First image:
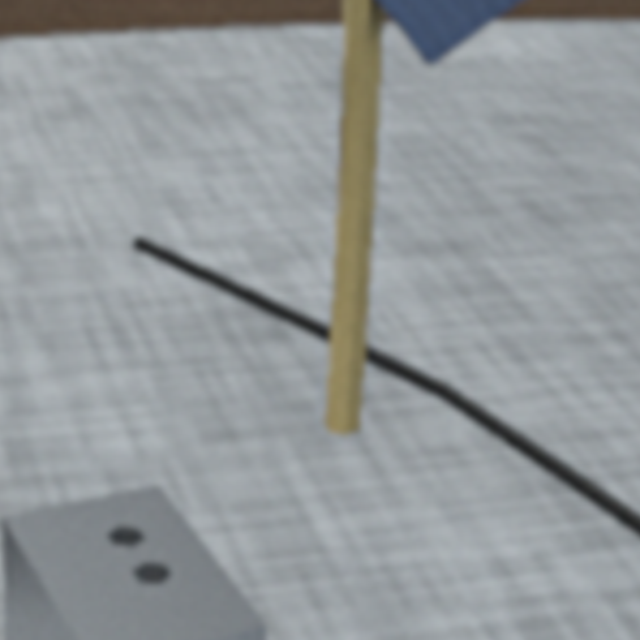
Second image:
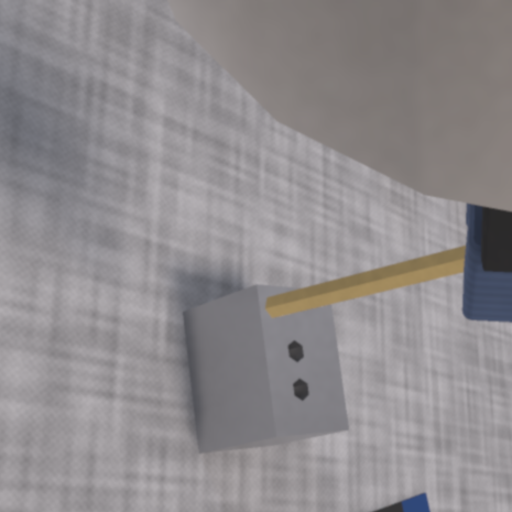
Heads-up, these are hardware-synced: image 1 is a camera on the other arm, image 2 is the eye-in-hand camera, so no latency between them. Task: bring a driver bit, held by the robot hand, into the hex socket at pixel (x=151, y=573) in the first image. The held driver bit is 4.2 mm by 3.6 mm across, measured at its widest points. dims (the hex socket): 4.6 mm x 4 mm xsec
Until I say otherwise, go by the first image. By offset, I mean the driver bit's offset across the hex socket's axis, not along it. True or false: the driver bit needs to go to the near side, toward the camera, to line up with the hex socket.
True
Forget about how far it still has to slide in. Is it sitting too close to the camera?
No
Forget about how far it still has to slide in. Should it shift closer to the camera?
Yes
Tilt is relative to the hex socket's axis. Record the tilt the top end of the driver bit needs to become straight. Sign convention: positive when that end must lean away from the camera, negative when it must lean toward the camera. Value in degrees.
-3°
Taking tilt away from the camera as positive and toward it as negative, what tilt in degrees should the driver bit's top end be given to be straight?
-3°
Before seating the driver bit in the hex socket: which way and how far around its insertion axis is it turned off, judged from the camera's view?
clockwise 18°
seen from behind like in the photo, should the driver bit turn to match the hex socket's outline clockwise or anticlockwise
anticlockwise
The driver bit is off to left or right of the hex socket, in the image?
Right
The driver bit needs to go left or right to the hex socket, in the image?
Left
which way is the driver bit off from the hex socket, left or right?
right
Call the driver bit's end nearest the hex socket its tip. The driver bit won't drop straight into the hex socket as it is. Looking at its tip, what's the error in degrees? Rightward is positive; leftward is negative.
+2°
